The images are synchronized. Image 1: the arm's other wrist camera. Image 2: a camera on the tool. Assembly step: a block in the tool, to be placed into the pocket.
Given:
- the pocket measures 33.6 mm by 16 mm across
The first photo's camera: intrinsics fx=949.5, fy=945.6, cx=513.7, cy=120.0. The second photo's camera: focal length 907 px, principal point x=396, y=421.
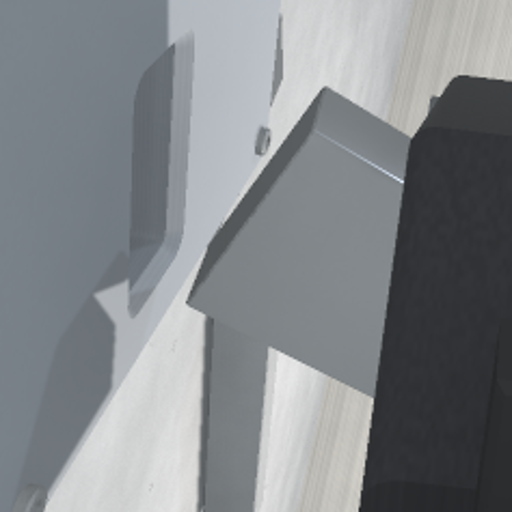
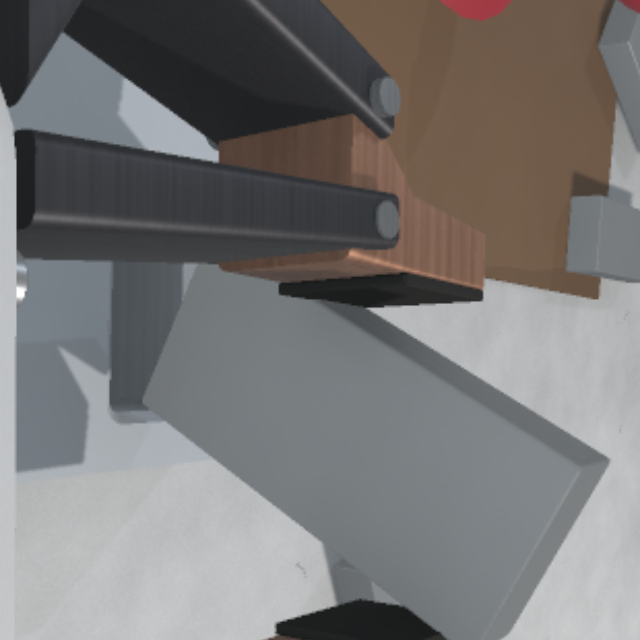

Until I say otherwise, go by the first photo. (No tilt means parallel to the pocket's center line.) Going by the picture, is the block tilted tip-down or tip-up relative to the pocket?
tip-up

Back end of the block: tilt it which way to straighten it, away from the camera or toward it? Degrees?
Toward the camera, 20°

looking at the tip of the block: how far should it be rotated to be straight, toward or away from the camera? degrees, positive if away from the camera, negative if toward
+20°
